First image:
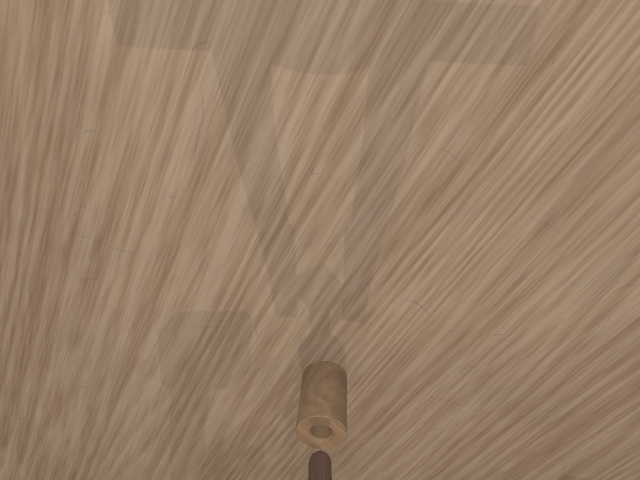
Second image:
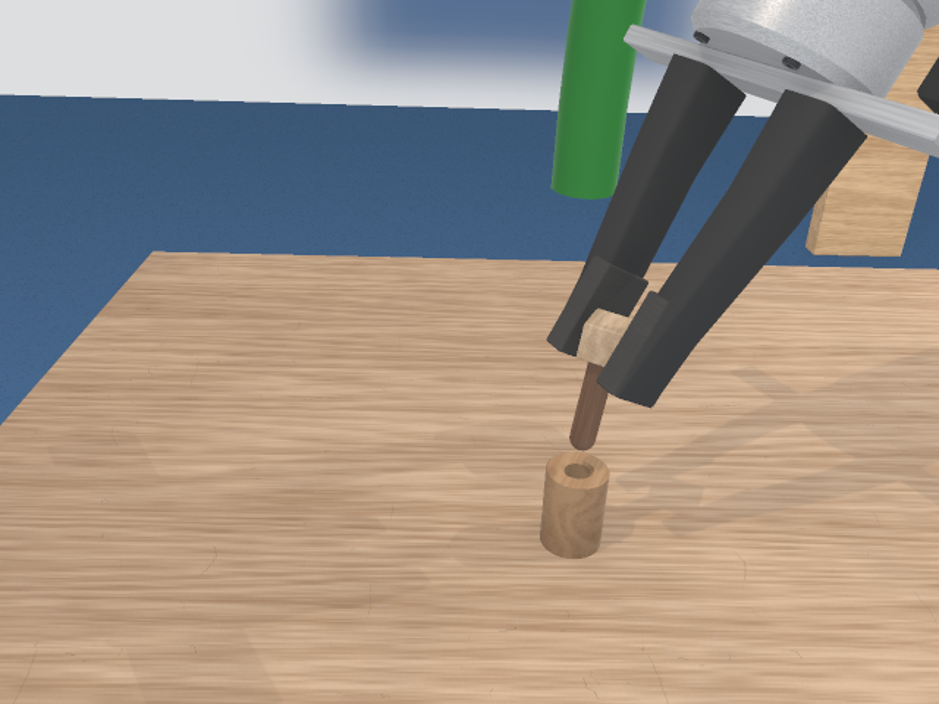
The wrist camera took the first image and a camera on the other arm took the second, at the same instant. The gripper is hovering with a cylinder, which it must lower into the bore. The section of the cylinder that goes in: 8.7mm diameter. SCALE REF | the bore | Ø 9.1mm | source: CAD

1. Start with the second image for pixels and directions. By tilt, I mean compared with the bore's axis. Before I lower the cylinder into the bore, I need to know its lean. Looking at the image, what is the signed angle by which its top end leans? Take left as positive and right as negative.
-7°
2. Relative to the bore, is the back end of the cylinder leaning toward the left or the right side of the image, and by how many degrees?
Toward the right side, 7 degrees
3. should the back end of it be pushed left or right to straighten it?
left
